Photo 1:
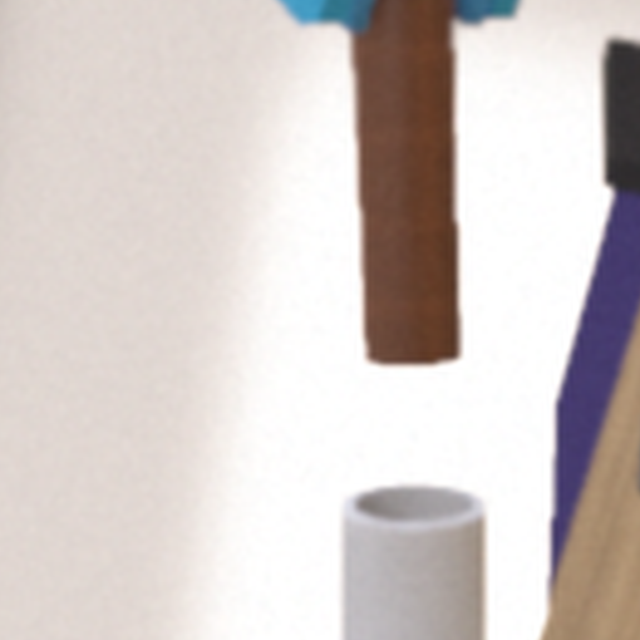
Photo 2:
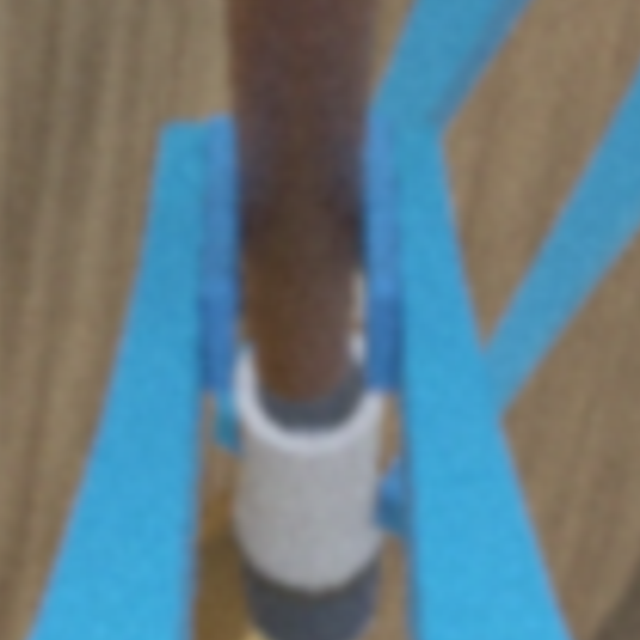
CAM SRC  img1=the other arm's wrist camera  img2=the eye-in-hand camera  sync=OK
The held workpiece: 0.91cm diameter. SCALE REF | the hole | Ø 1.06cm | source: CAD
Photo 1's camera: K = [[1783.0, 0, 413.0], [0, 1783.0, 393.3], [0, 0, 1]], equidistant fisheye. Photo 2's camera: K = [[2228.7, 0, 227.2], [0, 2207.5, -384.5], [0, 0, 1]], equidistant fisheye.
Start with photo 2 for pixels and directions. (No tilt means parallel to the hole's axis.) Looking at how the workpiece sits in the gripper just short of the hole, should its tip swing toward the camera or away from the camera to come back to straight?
Its tip should swing 3° toward the camera.
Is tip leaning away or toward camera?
away
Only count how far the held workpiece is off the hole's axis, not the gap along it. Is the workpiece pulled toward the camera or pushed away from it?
pulled
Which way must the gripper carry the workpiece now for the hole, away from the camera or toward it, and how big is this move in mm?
Away from the camera, 1.4 mm.
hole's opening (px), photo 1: (413, 503)
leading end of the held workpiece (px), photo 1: (413, 359)
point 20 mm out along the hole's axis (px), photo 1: (413, 280)
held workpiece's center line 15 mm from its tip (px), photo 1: (407, 188)
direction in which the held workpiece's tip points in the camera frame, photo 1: [0.03, 0.98, 0.21]
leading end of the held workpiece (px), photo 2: (300, 354)
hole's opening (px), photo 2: (309, 385)
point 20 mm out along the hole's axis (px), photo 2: (308, 310)
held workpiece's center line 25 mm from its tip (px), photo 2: (300, 263)
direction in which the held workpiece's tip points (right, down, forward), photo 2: [0.03, 0.59, 0.81]
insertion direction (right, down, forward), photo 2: [0.04, 0.63, 0.78]
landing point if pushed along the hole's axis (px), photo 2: (301, 398)
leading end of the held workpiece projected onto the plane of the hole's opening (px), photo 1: (413, 498)
